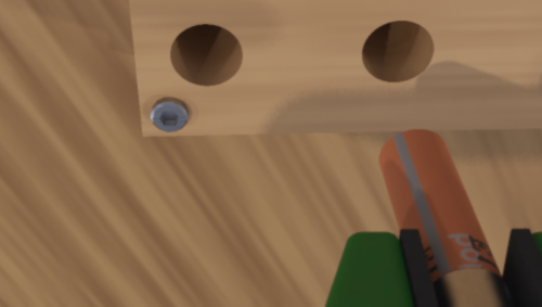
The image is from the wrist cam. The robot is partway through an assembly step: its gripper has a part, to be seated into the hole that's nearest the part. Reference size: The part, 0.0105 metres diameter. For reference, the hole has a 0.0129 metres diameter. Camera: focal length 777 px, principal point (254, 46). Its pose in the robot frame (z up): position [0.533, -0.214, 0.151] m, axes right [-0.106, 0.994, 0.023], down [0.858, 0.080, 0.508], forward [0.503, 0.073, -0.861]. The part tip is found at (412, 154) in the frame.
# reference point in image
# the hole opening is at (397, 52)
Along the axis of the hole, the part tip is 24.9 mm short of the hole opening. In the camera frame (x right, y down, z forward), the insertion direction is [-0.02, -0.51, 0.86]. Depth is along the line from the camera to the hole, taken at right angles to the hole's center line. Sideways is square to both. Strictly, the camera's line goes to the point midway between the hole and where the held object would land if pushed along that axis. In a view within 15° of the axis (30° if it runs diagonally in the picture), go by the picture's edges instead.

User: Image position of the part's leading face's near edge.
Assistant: (404, 130)

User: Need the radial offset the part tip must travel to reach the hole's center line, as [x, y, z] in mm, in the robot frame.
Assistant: [-3.3, 1.7, 0.0]

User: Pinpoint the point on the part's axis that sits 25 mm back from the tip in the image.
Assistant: (459, 285)

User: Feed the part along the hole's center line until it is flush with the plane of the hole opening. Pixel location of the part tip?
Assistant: (385, 67)

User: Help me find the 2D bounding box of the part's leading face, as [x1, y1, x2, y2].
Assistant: [379, 128, 445, 179]

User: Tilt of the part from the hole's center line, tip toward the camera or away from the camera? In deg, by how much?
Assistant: Toward, 3°

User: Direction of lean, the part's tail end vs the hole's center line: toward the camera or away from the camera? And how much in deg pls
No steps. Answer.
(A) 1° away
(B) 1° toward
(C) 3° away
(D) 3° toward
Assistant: C

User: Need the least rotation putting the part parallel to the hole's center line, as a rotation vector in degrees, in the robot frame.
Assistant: [3, -2, 0]

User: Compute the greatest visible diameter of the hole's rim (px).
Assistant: 73 px

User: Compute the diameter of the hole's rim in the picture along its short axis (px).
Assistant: 60 px

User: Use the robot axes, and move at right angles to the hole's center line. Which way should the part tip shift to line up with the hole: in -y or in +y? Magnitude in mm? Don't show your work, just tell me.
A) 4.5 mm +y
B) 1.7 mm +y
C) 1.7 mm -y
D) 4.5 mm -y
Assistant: B

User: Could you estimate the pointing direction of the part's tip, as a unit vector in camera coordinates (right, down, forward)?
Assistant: [-0.07, -0.54, 0.84]

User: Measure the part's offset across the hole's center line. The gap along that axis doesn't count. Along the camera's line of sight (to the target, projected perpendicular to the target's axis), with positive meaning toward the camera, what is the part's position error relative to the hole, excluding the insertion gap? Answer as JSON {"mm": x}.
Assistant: {"mm": -2.2}

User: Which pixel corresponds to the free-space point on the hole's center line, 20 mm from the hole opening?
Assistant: (421, 118)

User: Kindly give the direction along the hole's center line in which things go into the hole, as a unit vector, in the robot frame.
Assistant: [0.00, 0.00, -1.00]

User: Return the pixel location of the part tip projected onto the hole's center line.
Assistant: (427, 137)
